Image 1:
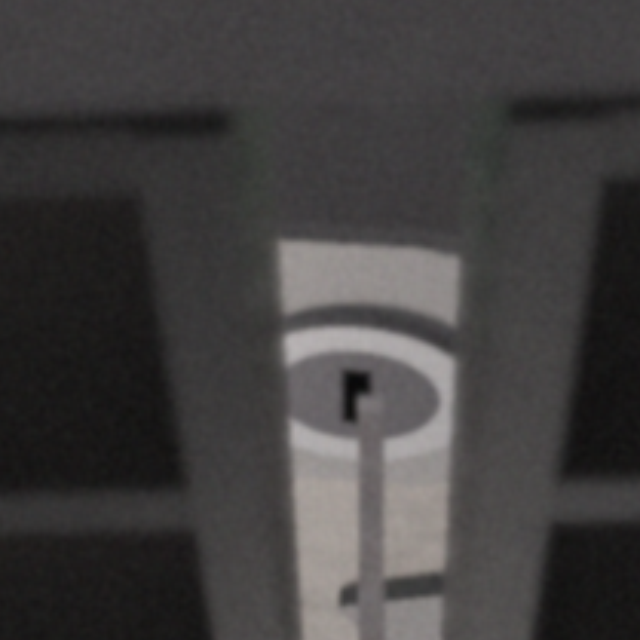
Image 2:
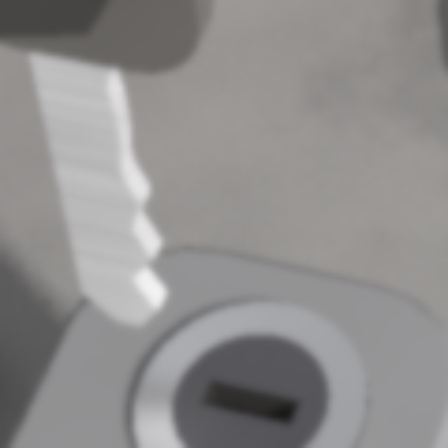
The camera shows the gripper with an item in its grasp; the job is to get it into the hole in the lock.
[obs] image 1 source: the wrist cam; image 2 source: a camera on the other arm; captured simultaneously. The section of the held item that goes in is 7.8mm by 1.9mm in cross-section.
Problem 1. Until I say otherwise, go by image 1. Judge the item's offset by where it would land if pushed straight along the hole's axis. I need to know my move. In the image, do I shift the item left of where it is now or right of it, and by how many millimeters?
Left of it, 1 mm
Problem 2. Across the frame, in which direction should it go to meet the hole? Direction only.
left
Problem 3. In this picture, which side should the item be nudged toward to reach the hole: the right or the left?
It should be nudged toward the left.
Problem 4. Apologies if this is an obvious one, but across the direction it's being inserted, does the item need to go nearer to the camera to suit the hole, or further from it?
further
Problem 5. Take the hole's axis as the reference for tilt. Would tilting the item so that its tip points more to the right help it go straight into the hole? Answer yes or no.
yes
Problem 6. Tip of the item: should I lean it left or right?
Right.
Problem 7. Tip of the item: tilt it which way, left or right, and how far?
6° to the right
